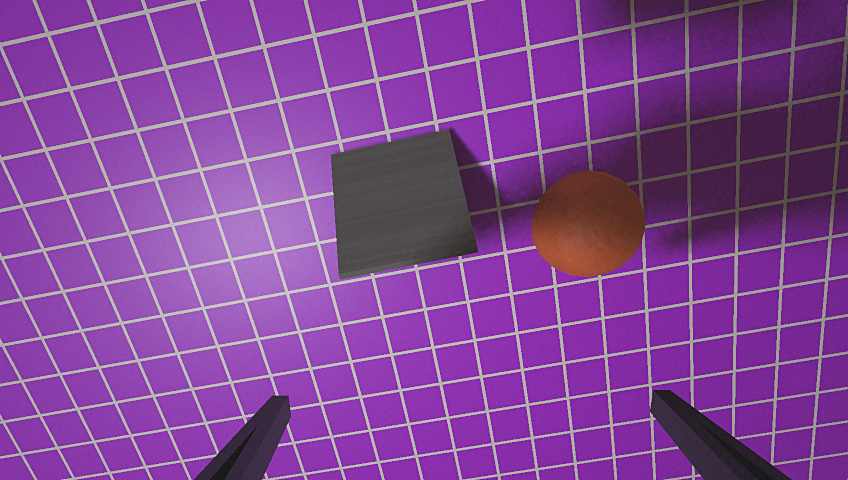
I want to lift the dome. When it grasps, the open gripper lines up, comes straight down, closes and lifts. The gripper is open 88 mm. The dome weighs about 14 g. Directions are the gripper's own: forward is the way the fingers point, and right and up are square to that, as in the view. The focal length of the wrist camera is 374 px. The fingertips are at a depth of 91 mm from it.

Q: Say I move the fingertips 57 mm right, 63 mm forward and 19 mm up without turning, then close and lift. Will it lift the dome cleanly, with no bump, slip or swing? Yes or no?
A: No

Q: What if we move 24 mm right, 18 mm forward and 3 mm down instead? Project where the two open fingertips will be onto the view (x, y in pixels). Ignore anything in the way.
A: [395, 370] and [698, 366]

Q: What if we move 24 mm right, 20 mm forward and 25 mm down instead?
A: [396, 429] and [678, 425]
